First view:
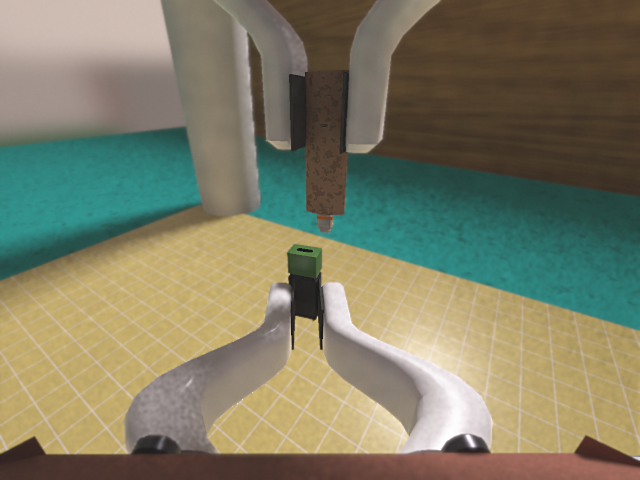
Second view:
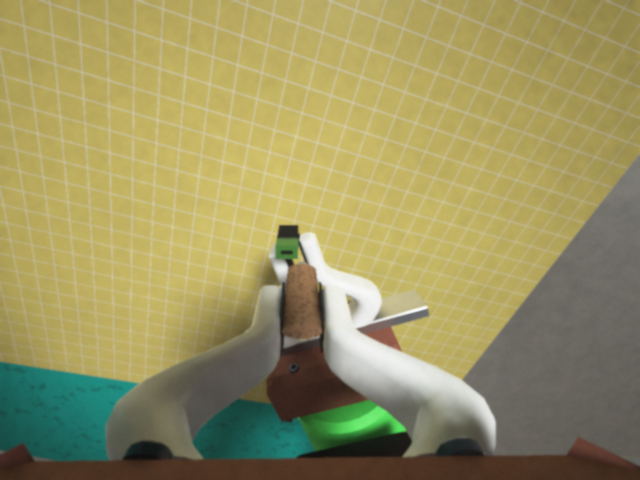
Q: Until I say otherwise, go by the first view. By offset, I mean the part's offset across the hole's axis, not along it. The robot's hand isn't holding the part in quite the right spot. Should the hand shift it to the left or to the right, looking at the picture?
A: It should shift it to the left.
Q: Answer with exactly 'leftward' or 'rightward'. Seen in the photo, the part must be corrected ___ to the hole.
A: leftward
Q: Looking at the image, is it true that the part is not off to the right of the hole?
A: No
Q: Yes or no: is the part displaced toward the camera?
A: Yes
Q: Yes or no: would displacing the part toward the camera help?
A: No
